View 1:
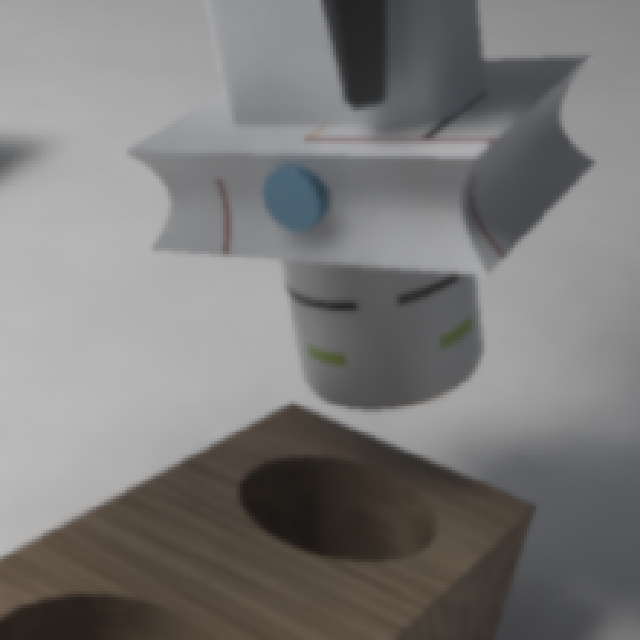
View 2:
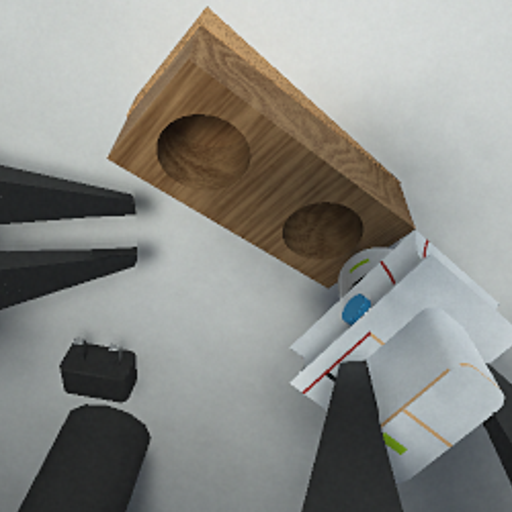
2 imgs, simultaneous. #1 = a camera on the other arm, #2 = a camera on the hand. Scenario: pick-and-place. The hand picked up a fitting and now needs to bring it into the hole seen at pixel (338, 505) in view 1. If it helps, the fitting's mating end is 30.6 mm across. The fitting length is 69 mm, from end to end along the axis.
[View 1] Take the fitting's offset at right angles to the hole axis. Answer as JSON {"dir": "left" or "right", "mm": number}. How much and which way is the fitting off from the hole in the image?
{"dir": "right", "mm": 3.6}
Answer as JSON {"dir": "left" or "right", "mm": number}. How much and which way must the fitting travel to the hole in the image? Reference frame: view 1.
{"dir": "left", "mm": 3.6}
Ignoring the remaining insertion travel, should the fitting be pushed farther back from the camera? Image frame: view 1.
No.
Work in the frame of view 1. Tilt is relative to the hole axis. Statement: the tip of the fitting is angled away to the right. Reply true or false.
true
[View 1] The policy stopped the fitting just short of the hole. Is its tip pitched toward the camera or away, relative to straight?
Its tip is pitched away from the camera.
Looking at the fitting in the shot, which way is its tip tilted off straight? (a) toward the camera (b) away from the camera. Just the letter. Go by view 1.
b
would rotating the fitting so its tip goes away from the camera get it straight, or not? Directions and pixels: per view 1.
no
